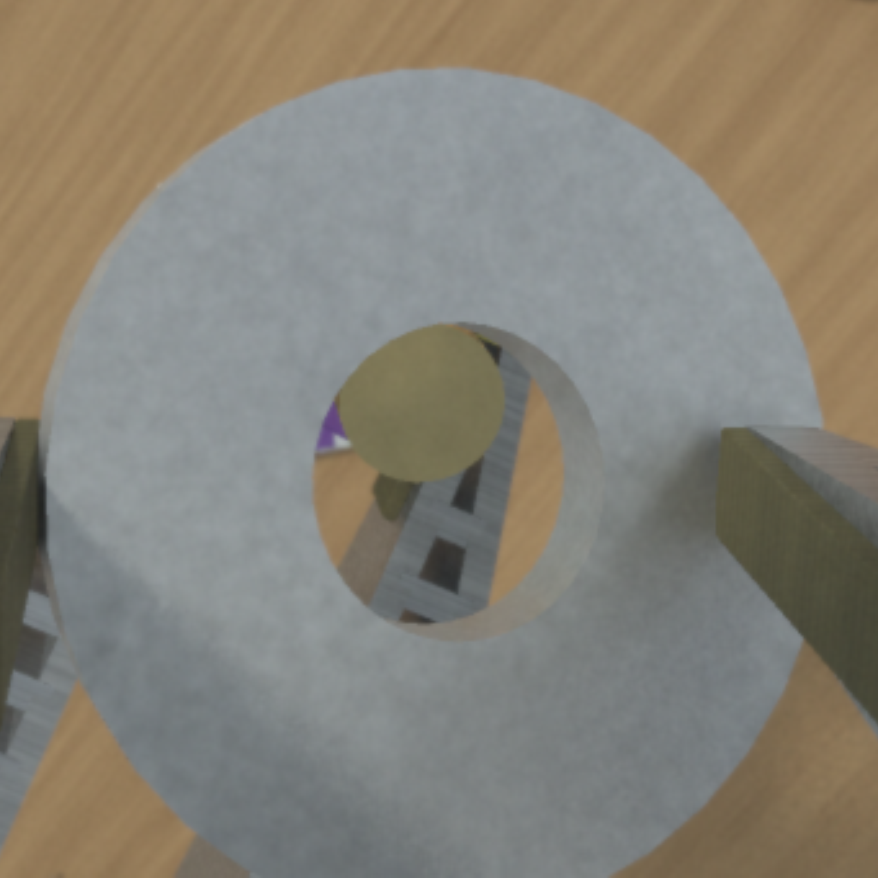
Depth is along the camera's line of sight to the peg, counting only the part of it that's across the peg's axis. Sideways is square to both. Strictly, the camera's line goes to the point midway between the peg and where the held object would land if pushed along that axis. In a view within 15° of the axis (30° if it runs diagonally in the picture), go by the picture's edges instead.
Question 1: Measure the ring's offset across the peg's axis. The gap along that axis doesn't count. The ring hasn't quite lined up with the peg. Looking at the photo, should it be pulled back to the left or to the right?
It should be pulled back to the right.
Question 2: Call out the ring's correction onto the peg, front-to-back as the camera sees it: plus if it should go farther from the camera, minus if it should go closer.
+3.8 mm
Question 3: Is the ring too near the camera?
Yes
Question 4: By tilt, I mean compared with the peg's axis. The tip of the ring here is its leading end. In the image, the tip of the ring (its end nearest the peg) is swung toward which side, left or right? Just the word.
left
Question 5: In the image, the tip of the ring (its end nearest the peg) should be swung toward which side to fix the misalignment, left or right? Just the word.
right
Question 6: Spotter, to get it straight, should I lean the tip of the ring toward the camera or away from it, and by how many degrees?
Toward the camera, 9°
